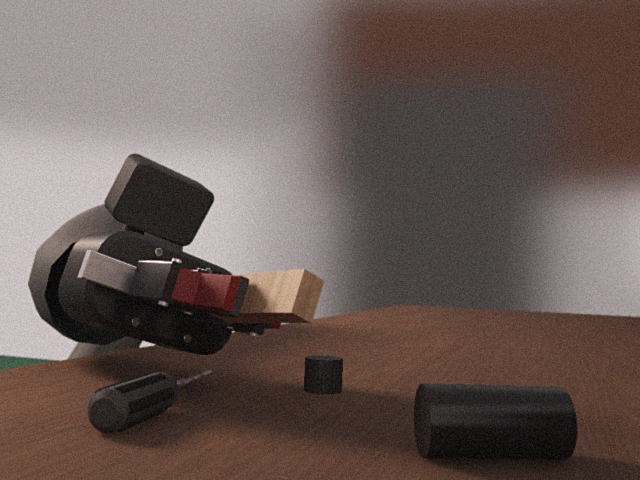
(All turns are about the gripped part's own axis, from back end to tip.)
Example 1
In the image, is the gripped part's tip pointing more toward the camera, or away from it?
Toward

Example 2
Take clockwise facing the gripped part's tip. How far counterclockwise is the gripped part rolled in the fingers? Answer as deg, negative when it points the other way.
-6

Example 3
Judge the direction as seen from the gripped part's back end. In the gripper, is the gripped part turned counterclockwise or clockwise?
Counterclockwise

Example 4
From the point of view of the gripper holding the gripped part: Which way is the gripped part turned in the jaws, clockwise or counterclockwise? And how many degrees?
Counterclockwise, 6°

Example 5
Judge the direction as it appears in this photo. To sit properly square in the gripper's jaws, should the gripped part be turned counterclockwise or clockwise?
Counterclockwise
